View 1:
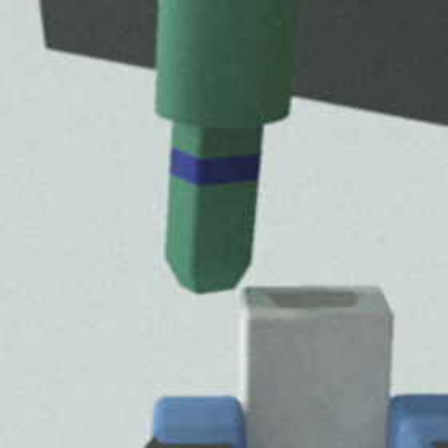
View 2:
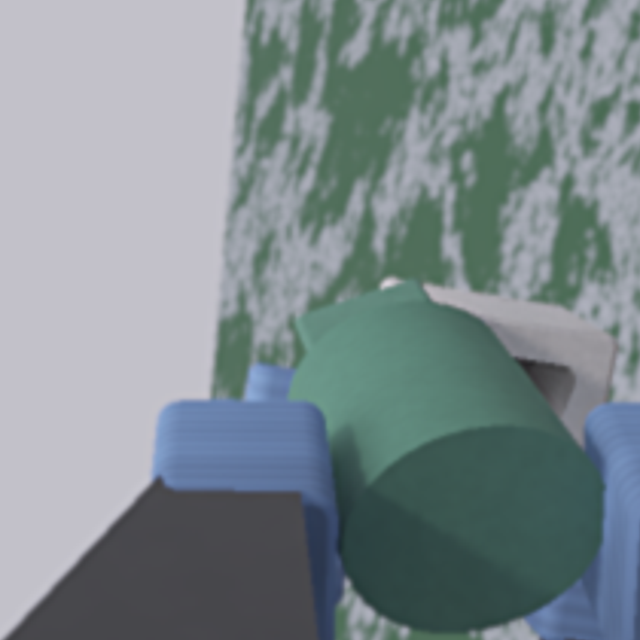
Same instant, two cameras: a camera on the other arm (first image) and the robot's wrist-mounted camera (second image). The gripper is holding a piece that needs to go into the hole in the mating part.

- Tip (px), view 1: [209, 286]
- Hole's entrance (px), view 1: [315, 299]
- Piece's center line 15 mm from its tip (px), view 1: [220, 147]
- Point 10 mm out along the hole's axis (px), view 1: [317, 202]
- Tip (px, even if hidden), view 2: [361, 320]
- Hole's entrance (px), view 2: [502, 397]
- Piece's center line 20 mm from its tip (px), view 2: [401, 394]
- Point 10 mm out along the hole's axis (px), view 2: [522, 416]
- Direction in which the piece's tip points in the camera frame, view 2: [-0.06, -0.29, 0.96]
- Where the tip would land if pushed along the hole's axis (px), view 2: [360, 320]
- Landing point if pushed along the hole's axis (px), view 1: [209, 290]
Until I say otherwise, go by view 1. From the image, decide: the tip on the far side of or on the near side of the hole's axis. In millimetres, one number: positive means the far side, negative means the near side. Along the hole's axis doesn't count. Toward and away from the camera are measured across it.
+3.1
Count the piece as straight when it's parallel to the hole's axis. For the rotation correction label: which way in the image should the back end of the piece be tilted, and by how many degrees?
Left, 4°
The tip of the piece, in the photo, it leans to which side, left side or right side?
left
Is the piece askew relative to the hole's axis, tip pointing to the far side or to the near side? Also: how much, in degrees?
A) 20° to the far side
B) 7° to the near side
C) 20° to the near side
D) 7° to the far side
D
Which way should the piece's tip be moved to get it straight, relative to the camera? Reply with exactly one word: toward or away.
toward
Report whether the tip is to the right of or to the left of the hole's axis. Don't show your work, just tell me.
Left
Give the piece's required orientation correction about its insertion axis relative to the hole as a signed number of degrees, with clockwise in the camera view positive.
28°
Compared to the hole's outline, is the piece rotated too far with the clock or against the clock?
against
